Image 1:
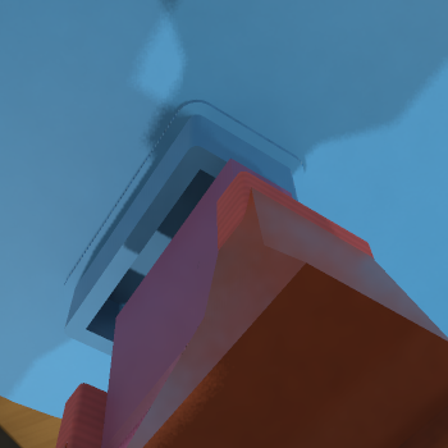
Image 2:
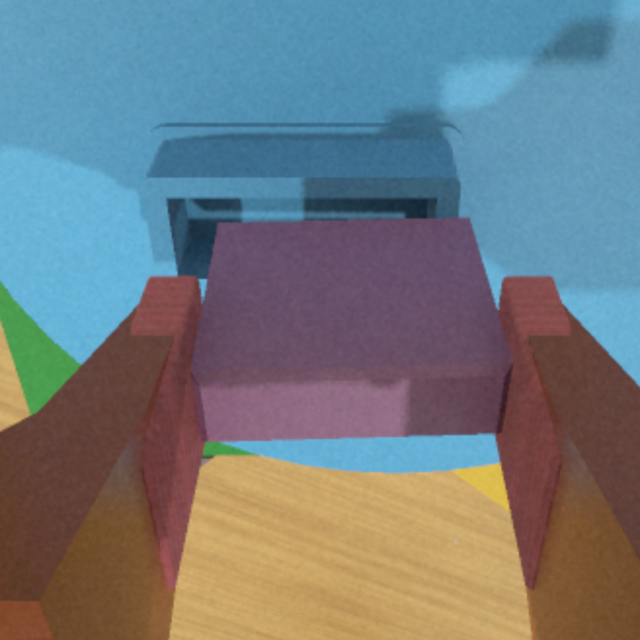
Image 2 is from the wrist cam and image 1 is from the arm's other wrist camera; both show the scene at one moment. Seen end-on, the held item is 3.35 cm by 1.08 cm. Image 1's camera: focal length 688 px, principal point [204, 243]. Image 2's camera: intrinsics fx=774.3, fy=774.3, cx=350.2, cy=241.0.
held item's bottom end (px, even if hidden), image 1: [198, 254]
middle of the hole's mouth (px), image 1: [174, 274]
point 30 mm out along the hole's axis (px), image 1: [166, 416]
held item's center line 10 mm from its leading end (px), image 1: [201, 293]
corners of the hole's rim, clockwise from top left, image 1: [200, 169], [275, 212], [154, 360], [85, 329]
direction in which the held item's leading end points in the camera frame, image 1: [-0.04, -0.53, 0.84]
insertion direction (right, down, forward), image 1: [0.00, -0.55, 0.83]
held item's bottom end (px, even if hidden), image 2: [344, 248]
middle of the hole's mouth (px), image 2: [303, 239]
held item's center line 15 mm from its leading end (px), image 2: [348, 319]
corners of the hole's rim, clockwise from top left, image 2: [165, 197], [437, 197], [431, 279], [178, 279]
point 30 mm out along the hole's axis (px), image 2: [288, 395]
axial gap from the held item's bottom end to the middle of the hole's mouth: 1 mm
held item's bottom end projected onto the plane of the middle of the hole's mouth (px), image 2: [344, 245]
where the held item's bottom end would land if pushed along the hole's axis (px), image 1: [198, 251]
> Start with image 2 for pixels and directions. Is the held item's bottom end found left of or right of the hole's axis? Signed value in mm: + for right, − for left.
6
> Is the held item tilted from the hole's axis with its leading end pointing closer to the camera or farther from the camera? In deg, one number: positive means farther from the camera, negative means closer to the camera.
-1
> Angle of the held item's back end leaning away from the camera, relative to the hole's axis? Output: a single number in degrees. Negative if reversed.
1
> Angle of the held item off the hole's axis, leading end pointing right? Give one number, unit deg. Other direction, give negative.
-2
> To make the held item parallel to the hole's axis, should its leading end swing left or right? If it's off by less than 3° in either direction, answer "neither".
neither
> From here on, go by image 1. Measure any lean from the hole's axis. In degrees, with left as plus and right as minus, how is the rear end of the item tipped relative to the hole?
-2°
